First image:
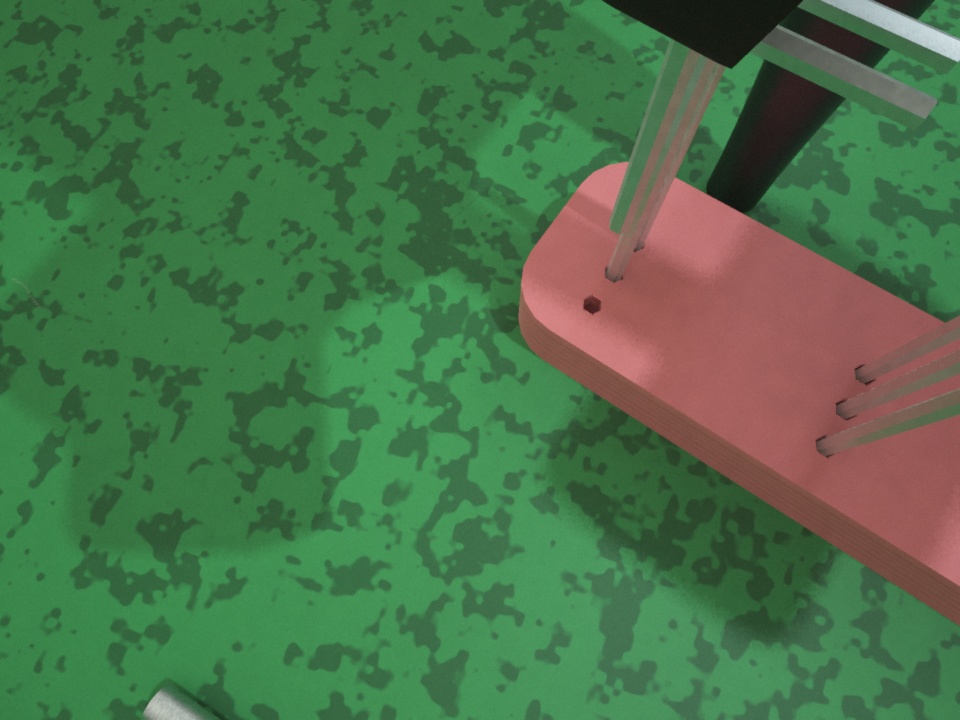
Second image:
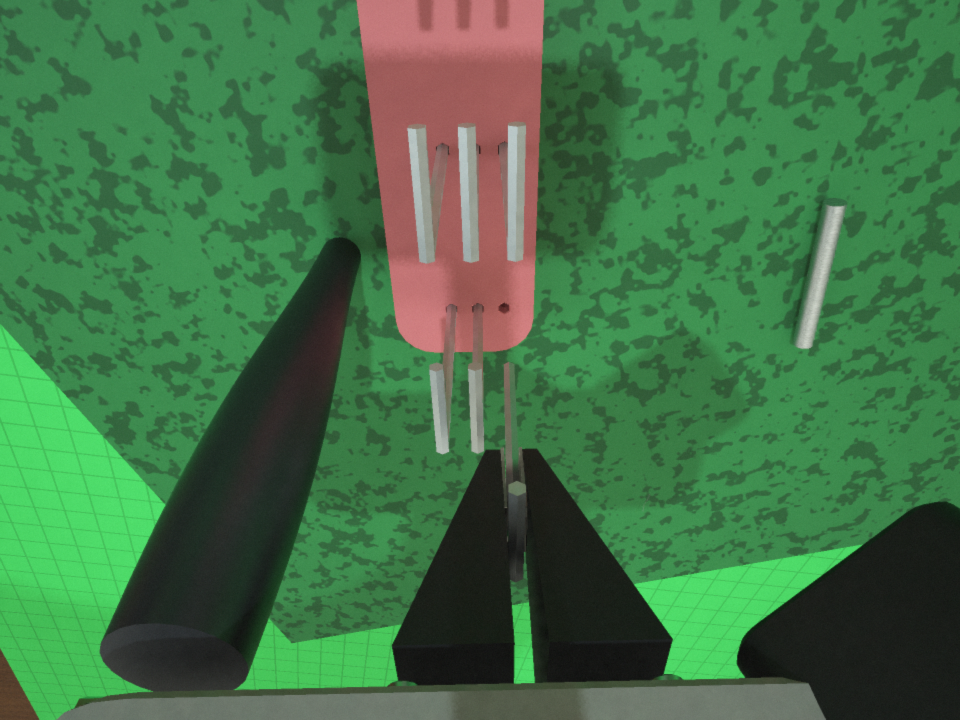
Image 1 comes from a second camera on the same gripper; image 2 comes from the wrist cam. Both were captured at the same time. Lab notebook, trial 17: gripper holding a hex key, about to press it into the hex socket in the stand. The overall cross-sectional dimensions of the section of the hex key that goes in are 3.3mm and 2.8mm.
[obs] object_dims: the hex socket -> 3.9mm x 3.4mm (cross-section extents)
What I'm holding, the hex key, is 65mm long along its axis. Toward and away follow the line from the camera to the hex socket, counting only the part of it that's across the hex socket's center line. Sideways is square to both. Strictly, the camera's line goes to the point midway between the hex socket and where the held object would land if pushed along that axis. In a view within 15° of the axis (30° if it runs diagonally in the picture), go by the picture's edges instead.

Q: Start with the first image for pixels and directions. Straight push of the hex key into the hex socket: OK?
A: Yes. It's lined up and straight, so slide it straight in.

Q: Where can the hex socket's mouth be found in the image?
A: (592, 304)

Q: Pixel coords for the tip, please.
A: (618, 225)

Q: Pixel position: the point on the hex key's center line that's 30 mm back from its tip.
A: (677, 66)

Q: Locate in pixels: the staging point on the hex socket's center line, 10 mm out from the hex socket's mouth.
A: (601, 282)

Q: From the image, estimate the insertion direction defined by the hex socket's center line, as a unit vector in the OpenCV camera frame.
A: [0.03, 0.31, 0.95]

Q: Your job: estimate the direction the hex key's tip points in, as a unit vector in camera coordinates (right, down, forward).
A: [0.02, 0.33, 0.94]

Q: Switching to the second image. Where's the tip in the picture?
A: (508, 366)

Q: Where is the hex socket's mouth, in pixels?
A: (504, 308)

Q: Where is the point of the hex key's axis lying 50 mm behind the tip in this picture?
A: (513, 513)

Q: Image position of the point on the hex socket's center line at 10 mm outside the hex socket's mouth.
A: (505, 326)

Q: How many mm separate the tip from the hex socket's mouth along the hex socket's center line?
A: 29.3 mm

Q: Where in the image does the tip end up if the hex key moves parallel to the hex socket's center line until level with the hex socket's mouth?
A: (505, 309)

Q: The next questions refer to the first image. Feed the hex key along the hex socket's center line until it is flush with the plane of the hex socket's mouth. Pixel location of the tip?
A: (590, 304)
